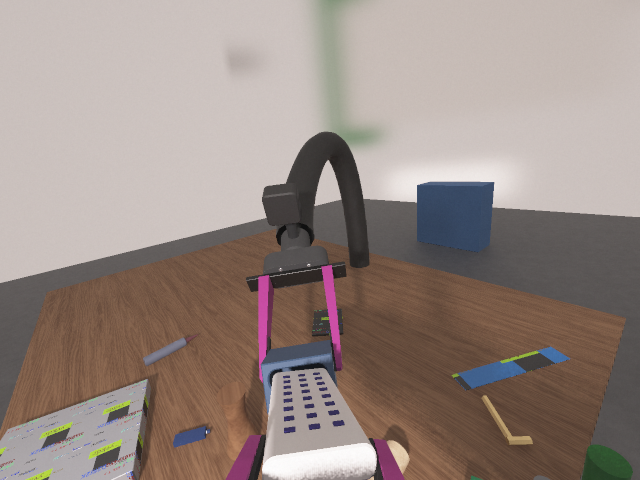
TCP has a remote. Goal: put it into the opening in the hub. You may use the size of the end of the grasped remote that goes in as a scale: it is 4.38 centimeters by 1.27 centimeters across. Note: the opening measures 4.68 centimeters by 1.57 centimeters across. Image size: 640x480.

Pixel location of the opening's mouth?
(297, 377)
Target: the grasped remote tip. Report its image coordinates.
(300, 378)
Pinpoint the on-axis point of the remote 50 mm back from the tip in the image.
(305, 401)
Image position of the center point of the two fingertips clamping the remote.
(317, 443)
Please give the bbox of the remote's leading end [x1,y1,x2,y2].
[273, 369, 326, 388]
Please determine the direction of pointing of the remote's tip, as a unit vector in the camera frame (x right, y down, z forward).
[-0.13, 0.20, 0.97]
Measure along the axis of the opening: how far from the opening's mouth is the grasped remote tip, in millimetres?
3.7 mm
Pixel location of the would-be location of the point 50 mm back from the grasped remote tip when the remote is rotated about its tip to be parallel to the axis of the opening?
(293, 411)
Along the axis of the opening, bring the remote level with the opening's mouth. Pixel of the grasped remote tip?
(301, 376)
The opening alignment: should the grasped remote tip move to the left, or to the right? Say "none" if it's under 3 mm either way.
none
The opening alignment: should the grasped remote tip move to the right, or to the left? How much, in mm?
left, 2.3 mm
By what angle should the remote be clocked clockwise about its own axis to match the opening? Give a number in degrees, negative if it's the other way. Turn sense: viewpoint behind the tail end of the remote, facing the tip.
-6
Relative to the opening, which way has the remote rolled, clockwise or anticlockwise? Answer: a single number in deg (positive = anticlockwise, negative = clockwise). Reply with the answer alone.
-6
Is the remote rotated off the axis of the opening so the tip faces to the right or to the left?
left
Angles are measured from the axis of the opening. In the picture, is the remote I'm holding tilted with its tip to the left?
Yes
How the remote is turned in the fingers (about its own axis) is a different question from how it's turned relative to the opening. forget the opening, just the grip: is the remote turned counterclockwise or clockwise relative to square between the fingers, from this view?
counterclockwise
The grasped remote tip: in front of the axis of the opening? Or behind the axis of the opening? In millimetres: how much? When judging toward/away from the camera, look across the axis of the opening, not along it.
in front, 0.9 mm
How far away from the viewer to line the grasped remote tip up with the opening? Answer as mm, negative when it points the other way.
0.9
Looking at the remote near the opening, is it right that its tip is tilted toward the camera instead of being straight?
No
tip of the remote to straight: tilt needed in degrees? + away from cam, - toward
-8°
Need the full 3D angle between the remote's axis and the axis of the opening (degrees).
11°
